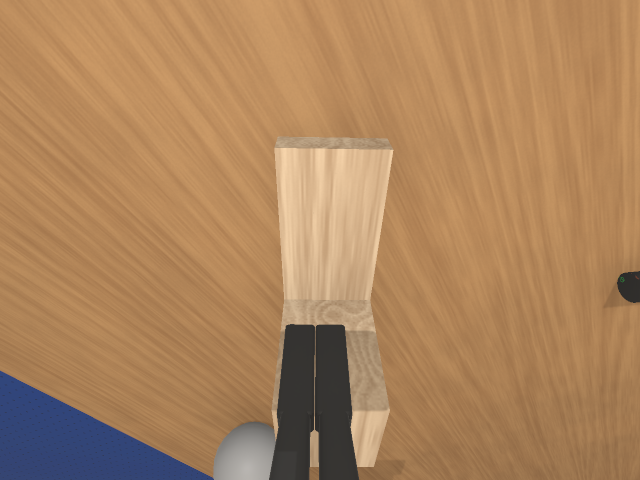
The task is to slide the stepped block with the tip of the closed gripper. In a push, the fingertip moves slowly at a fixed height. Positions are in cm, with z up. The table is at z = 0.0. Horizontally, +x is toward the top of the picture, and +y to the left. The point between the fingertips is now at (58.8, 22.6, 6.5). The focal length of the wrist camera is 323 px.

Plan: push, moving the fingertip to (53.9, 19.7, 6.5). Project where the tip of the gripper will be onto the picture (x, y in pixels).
(387, 410)

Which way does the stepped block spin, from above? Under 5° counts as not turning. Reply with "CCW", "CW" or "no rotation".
CW

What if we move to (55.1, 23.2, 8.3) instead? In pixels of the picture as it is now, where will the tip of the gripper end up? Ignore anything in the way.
(297, 447)

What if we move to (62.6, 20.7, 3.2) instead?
(372, 179)

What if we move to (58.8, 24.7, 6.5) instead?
(249, 334)

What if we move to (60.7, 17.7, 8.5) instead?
(522, 348)
